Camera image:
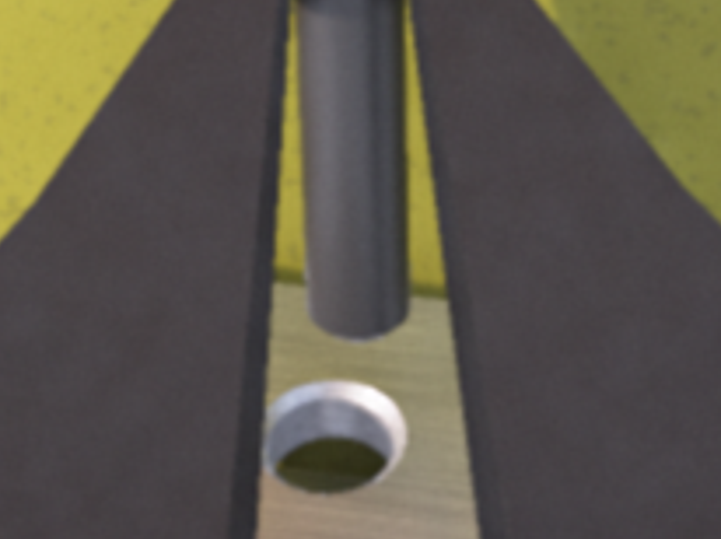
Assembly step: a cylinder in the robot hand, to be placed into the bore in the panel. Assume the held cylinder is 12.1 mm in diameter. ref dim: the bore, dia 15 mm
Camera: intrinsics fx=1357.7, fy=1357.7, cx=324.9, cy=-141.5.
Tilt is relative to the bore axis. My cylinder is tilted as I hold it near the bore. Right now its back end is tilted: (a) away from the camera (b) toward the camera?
a

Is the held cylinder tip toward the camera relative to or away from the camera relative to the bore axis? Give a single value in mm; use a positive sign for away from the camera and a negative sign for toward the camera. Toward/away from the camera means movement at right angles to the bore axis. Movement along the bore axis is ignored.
5.1

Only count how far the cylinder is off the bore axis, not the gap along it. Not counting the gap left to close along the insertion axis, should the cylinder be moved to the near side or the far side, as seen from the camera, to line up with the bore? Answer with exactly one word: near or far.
near
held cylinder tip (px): (359, 320)
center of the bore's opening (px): (330, 435)
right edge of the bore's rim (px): (394, 432)
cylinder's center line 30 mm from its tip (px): (352, 87)
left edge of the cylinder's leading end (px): (324, 321)
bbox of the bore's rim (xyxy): [266, 389, 394, 485]
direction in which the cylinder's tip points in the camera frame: [0.03, 0.95, 0.30]
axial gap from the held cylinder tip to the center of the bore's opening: 11.8 mm
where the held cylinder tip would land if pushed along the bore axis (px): (362, 401)
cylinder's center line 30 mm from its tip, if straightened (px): (350, 94)
